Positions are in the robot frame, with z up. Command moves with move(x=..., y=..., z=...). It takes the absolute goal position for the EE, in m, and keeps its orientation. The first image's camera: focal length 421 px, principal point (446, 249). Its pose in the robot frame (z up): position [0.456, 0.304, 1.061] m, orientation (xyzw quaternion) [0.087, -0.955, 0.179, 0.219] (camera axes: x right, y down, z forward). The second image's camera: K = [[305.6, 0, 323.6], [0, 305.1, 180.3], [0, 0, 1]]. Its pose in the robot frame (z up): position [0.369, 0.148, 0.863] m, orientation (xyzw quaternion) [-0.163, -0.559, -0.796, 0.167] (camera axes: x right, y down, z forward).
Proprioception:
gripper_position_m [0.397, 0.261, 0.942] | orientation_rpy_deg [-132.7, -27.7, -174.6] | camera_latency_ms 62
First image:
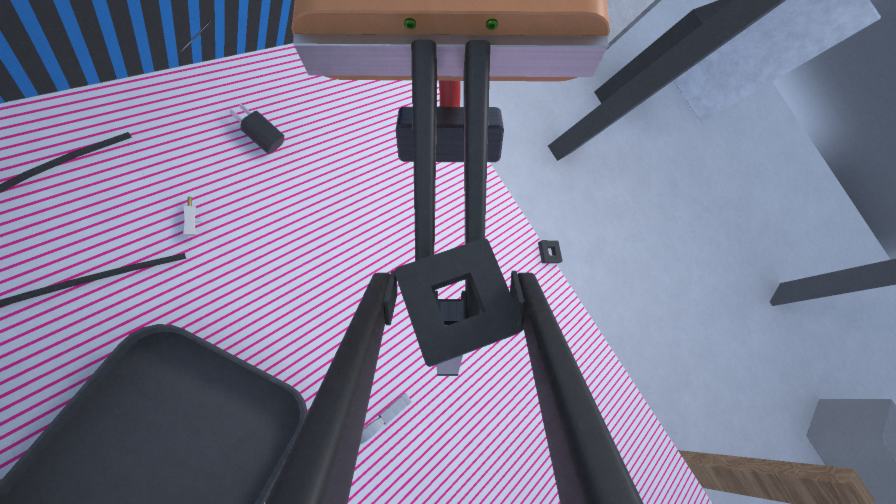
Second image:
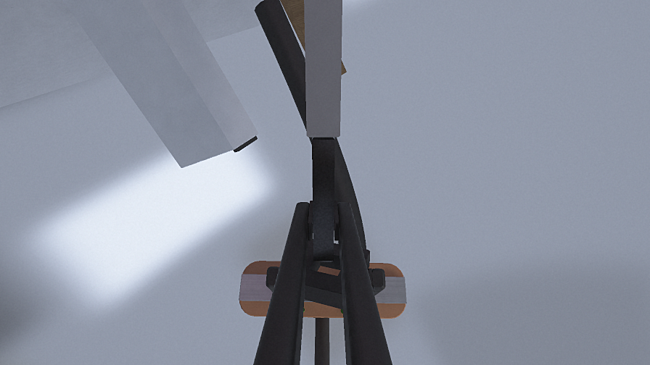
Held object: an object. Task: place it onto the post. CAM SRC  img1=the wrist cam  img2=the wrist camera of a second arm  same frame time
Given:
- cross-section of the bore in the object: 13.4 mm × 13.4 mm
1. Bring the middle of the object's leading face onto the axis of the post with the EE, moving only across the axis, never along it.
move(x=0.399, y=0.263, z=0.941)
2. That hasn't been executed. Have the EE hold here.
move(x=0.397, y=0.261, z=0.942)
